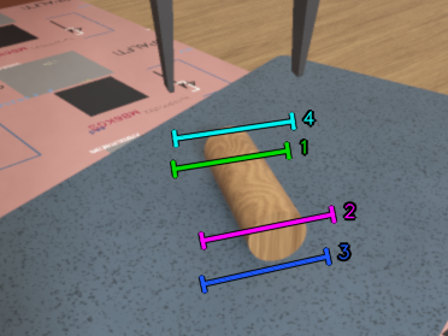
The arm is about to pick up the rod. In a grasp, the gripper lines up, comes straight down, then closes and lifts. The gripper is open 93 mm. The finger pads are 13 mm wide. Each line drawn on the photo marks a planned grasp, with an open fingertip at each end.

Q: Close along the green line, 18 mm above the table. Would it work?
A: Yes.
